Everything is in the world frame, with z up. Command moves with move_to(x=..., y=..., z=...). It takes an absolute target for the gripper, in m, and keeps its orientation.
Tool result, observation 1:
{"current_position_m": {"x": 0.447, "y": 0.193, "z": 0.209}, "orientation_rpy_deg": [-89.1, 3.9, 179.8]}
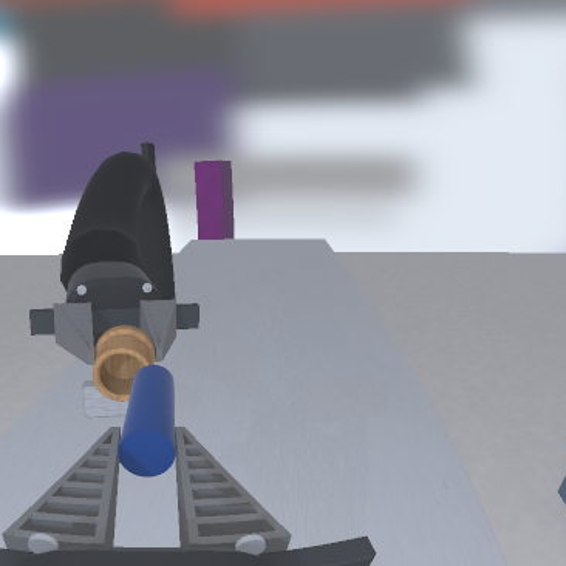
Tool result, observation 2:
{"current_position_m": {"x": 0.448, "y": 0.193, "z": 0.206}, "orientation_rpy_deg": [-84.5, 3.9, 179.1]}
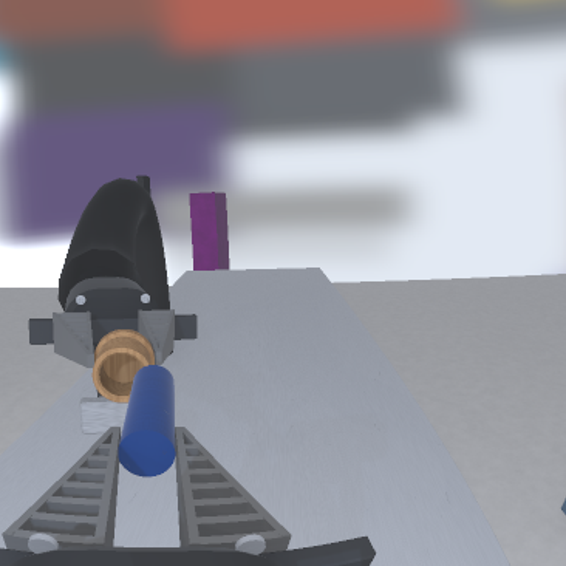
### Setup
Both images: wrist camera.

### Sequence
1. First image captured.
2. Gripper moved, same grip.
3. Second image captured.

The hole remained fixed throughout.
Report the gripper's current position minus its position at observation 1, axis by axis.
{"x": 0.001, "y": 0.000, "z": -0.003}
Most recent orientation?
[-84.5, 3.9, 179.1]
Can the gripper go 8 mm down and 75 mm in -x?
move_to(x=0.373, y=0.193, z=0.198)
